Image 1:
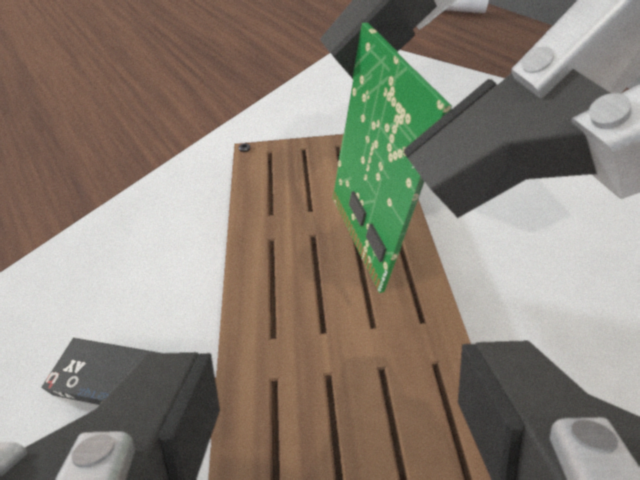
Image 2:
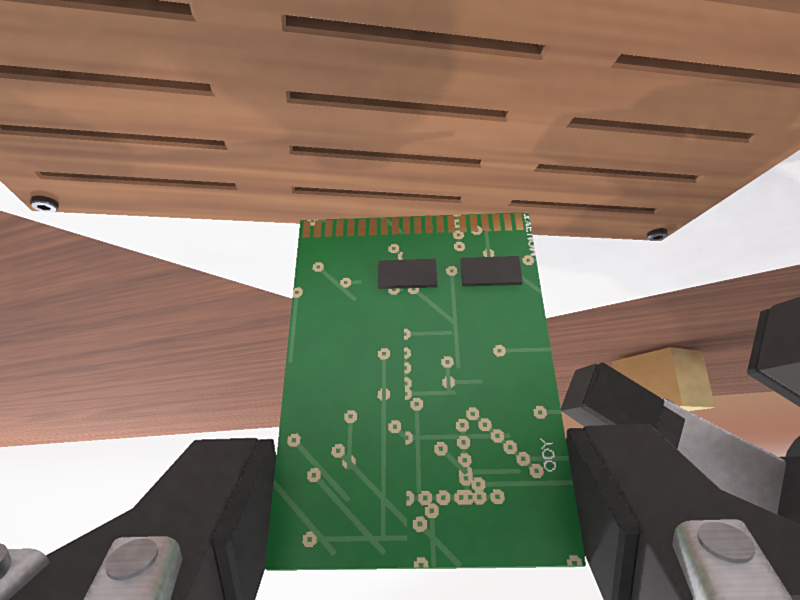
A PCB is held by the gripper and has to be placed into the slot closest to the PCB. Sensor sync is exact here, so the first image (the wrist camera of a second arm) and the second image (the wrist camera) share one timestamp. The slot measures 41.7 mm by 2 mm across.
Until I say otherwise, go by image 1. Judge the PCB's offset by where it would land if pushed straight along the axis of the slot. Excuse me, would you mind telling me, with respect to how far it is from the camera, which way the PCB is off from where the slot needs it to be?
Too near the camera
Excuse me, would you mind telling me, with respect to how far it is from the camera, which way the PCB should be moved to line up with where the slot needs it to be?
Farther from the camera
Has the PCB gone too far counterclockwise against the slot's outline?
Yes
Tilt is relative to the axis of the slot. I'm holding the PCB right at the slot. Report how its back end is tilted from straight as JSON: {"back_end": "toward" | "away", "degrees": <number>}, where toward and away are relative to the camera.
{"back_end": "away", "degrees": 4}
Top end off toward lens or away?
away
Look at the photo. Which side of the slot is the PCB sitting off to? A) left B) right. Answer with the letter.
A
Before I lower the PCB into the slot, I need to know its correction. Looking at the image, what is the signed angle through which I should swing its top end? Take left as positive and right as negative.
8°
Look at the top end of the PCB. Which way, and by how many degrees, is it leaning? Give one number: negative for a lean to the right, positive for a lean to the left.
-8°
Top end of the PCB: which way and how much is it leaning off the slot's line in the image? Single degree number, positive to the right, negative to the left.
8°
